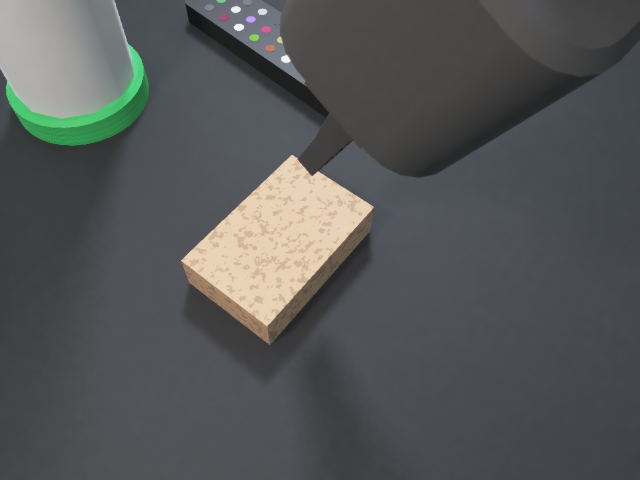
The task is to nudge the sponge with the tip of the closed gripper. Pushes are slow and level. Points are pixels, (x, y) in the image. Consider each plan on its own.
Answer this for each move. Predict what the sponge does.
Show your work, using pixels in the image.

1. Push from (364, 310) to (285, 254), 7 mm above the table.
Center of mass: (281, 244)
Looking along the push, its line passes 1 mm left of the center of mass.
That leaves almost no lever to turn it.
Answer: It slides along with almost no turn.

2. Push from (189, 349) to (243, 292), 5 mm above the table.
Center of mass: (281, 244)
The line of the push goes through the center of mass.
That leaves almost no lever to turn it.
Answer: It slides along with almost no turn.

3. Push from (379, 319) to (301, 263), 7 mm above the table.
Center of mass: (281, 244)
The line of the push goes through the center of mass.
That leaves almost no lever to turn it.
Answer: It slides along with almost no turn.

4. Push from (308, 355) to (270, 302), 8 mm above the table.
Center of mass: (281, 244)
Looking along the push, its line passes 23 mm left of the center of mass.
Pushing on the left turns it clockwise.
Answer: It slides, and turns clockwise by about 10° (seen from above).

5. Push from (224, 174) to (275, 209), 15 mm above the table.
Center of mass: (281, 244)
Looking along the push, its line passes 16 mm left of the center of mass.
Pushing on the left turns it clockwise.
Answer: It slides, and turns clockwise by about 10° (seen from above).

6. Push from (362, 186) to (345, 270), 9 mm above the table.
Center of mass: (281, 244)
Looking along the push, its line passes 39 mm left of the center of mass.
Pushing on the left turns it clockwise.
Answer: It slides, and turns clockwise by about 40° (seen from above).
